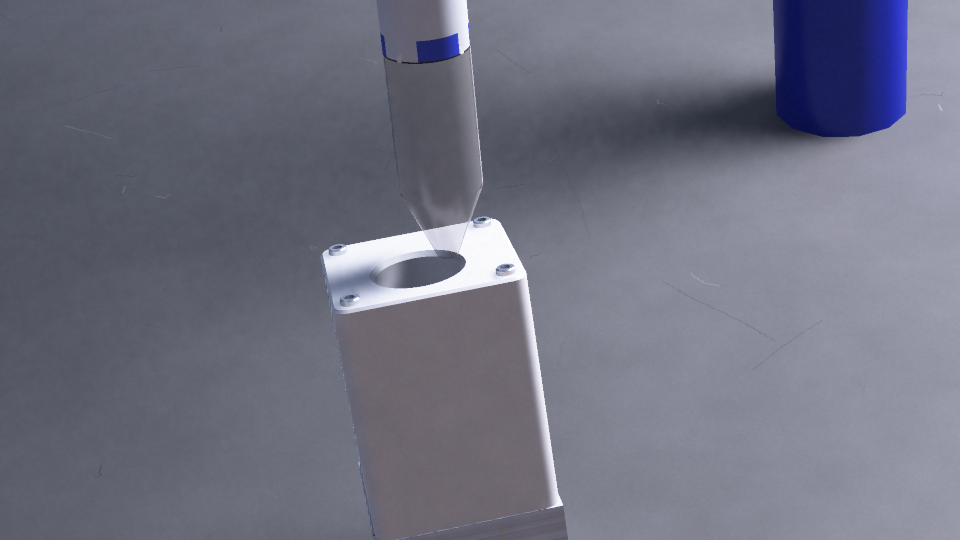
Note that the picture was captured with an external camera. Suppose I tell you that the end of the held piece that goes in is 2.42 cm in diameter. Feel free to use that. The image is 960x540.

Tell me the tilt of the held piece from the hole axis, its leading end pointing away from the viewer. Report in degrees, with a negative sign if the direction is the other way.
5
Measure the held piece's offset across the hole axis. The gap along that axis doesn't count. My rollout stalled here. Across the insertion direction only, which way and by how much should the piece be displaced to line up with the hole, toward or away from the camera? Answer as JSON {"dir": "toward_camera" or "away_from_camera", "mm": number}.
{"dir": "toward_camera", "mm": 6}
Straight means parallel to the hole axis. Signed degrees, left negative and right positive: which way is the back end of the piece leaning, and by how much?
+3°
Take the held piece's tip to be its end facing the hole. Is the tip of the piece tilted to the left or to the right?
The tip is tilted to the left.
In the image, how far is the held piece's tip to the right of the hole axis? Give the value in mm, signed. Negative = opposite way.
9
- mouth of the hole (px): x=417, y=268
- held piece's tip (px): x=448, y=254
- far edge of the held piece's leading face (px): x=447, y=249
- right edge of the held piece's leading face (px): x=458, y=252
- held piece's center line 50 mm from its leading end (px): x=431, y=94
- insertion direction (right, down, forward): [0.14, 0.92, 0.37]
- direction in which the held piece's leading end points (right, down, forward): [0.08, 0.89, 0.45]
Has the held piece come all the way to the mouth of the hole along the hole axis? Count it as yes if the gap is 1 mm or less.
yes
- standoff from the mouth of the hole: 0 mm
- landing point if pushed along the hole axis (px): x=448, y=255
